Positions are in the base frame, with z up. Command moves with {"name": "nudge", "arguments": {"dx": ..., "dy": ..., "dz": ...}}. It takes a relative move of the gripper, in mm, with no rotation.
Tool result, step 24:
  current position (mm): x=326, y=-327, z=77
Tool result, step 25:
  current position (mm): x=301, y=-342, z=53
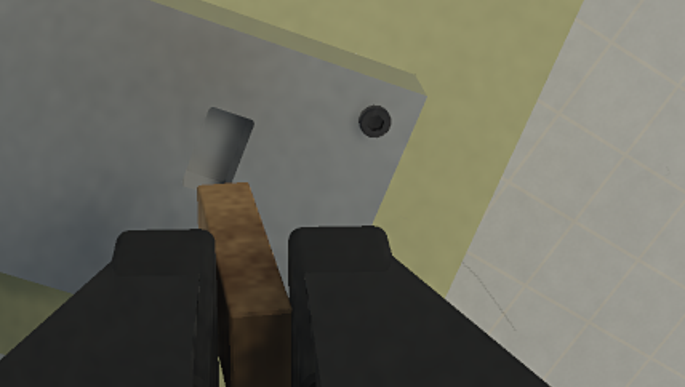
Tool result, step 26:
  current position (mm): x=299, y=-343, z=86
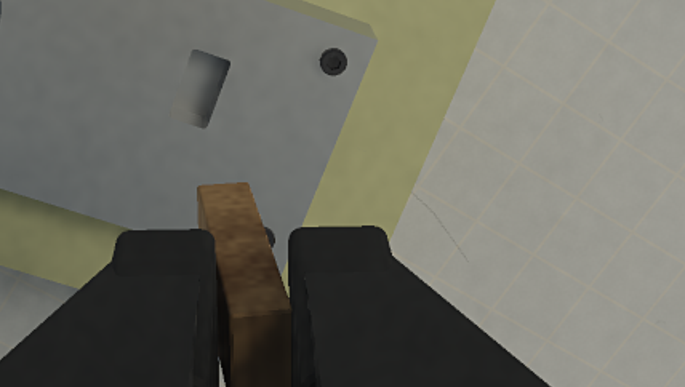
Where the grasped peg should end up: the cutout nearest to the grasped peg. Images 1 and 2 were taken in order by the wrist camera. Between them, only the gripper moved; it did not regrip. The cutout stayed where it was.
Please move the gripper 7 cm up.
{"name": "nudge", "arguments": {"dx": 0, "dy": 0, "dz": 70}}

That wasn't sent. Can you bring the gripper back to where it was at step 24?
{"name": "nudge", "arguments": {"dx": 27, "dy": 16, "dz": -9}}
